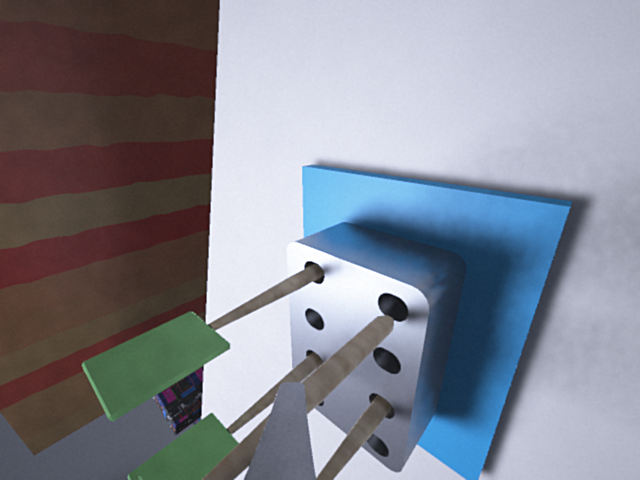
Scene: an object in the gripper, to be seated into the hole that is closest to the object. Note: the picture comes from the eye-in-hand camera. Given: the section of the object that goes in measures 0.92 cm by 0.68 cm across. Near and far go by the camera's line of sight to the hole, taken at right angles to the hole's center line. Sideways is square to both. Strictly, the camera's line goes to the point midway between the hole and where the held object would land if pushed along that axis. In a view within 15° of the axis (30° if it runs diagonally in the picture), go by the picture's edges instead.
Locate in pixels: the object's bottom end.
(388, 320)
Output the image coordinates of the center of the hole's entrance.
(392, 307)
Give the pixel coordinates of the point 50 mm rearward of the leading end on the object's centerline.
(311, 391)
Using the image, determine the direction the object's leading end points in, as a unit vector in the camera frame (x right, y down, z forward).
[0.67, -0.29, 0.69]
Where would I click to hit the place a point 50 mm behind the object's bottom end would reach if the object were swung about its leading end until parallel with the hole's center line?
(311, 391)
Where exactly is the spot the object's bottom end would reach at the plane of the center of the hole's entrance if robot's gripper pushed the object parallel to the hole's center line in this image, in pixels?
(393, 315)
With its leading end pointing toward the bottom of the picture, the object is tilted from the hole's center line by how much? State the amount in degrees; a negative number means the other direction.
0
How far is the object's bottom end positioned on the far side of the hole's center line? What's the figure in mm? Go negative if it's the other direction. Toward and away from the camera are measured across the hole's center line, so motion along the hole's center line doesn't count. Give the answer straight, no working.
3.1
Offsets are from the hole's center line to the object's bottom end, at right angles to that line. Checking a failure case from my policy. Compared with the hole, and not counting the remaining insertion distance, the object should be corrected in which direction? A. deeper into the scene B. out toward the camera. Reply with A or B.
B
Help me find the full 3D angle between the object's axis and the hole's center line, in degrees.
0°
